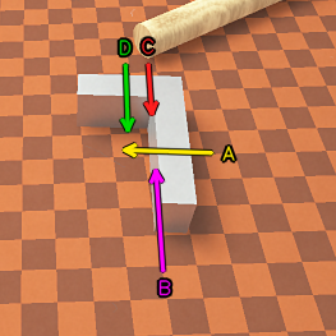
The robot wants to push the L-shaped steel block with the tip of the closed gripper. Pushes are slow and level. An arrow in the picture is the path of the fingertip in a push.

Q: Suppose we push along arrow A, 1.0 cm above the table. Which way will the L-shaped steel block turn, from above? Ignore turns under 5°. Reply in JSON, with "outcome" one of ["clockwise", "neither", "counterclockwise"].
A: {"outcome": "clockwise"}
